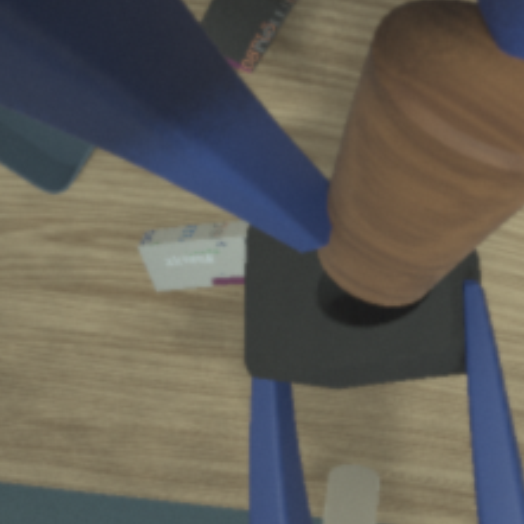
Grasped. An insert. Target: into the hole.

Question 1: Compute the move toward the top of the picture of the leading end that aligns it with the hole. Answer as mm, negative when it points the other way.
-0.1
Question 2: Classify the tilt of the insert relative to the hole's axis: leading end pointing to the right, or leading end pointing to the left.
left
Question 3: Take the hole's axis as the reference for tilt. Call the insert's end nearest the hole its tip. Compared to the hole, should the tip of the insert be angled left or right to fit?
Right.
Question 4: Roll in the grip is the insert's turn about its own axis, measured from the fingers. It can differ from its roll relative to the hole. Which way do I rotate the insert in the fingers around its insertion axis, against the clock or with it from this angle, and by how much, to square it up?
Against the clock, 31°
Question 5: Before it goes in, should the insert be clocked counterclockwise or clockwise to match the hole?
counterclockwise
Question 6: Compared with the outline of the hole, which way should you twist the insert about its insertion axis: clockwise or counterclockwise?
Twist it counterclockwise.
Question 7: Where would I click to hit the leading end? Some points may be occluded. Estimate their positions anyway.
(374, 260)
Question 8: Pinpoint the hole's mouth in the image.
(372, 283)
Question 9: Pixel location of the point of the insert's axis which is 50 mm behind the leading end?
(429, 168)
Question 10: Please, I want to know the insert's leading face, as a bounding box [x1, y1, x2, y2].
[323, 220, 424, 300]
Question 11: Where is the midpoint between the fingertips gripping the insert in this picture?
(439, 196)
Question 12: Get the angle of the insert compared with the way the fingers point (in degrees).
38°
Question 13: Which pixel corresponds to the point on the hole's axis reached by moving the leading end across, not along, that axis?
(347, 263)
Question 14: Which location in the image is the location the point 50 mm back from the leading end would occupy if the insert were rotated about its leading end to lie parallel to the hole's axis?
(276, 172)
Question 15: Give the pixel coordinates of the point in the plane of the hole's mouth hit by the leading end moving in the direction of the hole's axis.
(396, 280)
